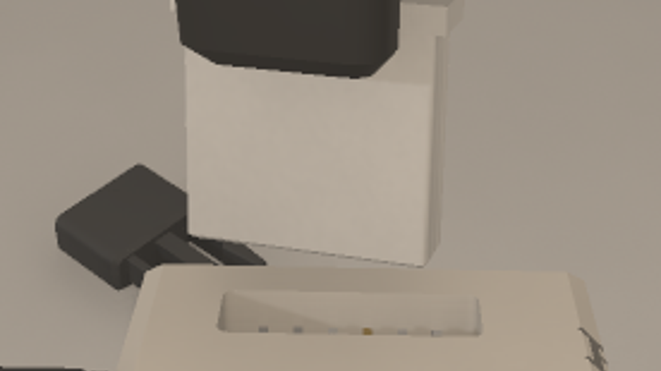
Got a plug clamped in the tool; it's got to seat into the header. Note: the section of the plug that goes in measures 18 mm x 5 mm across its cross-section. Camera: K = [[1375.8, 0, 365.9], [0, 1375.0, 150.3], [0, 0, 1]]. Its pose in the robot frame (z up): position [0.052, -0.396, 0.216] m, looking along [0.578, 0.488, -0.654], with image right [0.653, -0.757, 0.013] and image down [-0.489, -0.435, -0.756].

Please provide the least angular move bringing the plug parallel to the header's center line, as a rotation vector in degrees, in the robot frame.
[3, -4, 0]

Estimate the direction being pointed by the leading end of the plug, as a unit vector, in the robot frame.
[-0.29, -0.23, -0.93]

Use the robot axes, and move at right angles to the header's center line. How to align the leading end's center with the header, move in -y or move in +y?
-y

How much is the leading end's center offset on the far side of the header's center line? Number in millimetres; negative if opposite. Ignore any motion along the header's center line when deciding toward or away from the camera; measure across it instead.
4.0

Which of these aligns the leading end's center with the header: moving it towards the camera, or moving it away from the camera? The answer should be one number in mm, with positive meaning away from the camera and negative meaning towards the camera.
-4.0

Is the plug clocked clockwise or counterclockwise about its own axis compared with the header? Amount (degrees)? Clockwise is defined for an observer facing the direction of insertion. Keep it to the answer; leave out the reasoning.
clockwise, 16 deg

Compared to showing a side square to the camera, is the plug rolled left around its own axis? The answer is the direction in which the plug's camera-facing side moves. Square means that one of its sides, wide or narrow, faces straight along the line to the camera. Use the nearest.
yes

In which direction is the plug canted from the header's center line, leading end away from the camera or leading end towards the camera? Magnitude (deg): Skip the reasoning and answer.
towards, 6 deg

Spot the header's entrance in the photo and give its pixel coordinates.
x=350, y=312

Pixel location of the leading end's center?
x=313, y=240

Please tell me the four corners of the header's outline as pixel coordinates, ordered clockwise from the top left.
x=223, y=289, x=478, y=294, x=483, y=337, x=215, y=331

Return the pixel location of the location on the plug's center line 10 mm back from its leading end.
x=315, y=110

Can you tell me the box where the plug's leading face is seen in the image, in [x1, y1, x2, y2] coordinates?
[186, 213, 441, 270]

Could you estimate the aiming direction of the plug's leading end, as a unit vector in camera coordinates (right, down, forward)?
[-0.03, 0.94, 0.33]

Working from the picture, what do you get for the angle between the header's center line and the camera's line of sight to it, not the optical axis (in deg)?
58 deg

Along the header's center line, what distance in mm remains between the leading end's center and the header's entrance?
3.7 mm

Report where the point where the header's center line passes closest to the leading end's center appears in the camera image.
x=351, y=268

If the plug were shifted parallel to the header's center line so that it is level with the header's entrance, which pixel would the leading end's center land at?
x=313, y=284

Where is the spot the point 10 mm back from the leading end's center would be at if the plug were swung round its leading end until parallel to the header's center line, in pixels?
x=314, y=115
